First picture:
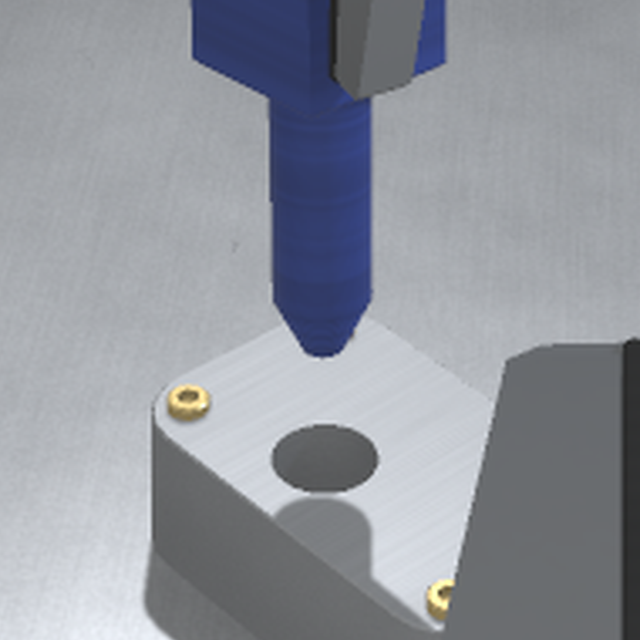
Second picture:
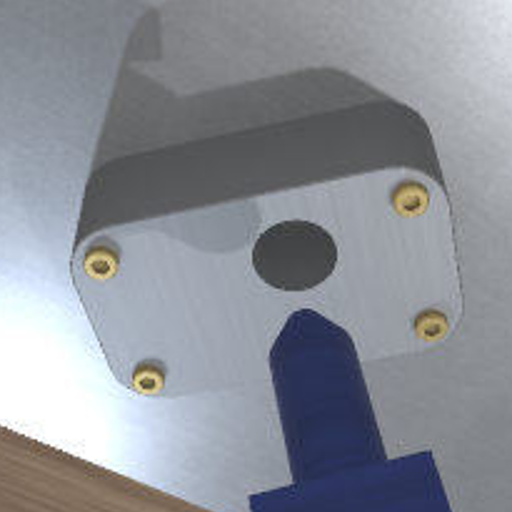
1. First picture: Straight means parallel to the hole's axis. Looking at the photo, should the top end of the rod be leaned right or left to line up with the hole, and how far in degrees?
Right, 2°
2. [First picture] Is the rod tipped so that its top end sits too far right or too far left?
left
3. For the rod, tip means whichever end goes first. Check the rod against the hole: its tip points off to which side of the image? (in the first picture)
Right
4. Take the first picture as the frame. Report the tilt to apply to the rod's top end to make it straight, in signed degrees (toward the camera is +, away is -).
+6°
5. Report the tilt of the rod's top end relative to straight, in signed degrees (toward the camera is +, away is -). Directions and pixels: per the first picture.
-6°
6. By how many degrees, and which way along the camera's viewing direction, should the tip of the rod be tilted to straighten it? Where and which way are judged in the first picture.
6° away from the camera
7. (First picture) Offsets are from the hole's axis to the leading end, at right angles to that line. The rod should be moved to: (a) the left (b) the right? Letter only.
b
